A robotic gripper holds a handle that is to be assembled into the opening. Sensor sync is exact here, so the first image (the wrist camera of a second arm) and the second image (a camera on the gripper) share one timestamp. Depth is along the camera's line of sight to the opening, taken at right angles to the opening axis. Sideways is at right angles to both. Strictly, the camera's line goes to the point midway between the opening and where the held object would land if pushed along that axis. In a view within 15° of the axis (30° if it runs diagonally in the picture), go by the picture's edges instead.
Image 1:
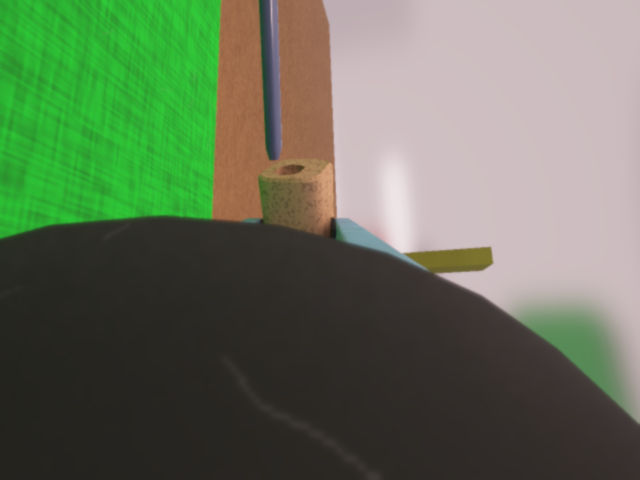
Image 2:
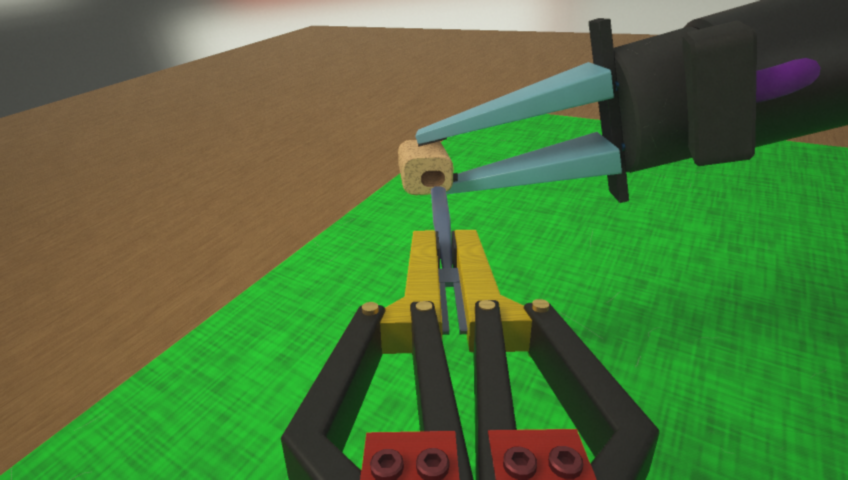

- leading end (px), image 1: (274, 159)
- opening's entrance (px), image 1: (289, 169)
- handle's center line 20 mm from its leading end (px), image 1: (271, 96)
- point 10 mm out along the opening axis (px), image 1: (287, 140)
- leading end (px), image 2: (438, 188)
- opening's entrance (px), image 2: (432, 178)
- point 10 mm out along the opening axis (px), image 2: (435, 184)
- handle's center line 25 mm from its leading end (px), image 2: (440, 204)
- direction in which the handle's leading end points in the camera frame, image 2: [-0.01, -0.42, 0.91]
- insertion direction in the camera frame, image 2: [-0.11, -0.43, 0.89]
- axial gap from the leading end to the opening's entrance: 4 mm
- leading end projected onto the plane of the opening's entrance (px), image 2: (437, 186)
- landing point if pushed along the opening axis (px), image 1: (275, 171)
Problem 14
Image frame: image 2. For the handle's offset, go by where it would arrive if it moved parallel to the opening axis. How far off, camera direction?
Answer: 5 mm too far from the camera.
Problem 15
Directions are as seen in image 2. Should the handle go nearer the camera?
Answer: Yes
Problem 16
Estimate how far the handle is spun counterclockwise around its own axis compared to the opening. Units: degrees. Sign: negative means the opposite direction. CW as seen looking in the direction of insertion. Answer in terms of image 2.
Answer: 0
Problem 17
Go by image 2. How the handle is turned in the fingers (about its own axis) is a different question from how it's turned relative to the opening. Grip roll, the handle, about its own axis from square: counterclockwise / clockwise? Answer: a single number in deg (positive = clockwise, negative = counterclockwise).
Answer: 0
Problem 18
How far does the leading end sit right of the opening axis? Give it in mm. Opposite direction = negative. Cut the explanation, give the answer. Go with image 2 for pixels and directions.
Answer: +1
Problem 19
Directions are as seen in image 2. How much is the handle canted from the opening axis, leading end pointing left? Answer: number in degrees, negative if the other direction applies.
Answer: -5
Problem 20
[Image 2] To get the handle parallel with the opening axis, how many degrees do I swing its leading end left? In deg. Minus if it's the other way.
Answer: +5
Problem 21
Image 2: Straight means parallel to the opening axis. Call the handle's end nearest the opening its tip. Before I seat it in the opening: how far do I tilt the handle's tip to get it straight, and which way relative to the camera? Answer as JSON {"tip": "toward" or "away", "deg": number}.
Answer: {"tip": "toward", "deg": 3}
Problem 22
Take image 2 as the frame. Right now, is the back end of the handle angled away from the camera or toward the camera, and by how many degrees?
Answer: Toward the camera, 3 degrees
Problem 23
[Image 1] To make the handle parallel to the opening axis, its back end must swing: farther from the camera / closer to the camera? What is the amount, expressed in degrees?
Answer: 5° closer
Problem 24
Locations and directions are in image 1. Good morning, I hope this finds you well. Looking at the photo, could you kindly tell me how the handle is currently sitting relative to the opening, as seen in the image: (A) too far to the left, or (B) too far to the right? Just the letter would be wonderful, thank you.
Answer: A
